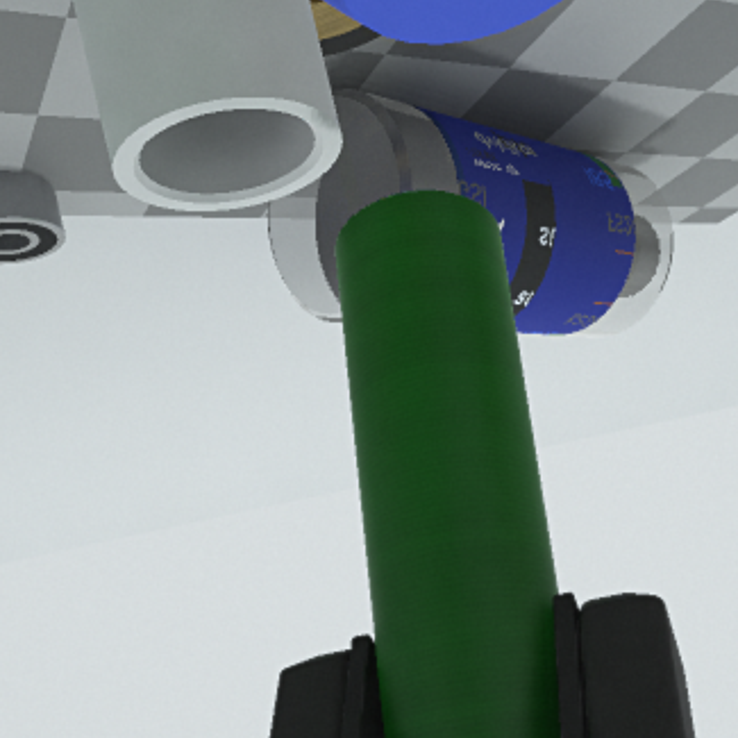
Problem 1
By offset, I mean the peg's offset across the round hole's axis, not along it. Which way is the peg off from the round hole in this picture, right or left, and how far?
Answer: Right, 14.7 mm
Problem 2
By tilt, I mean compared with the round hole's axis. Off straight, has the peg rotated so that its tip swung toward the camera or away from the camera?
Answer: Away from the camera
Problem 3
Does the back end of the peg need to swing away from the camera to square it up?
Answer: Yes
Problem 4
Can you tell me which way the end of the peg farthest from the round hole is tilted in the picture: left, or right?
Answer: Left
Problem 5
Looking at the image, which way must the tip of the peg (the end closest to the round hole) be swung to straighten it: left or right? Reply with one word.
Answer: left
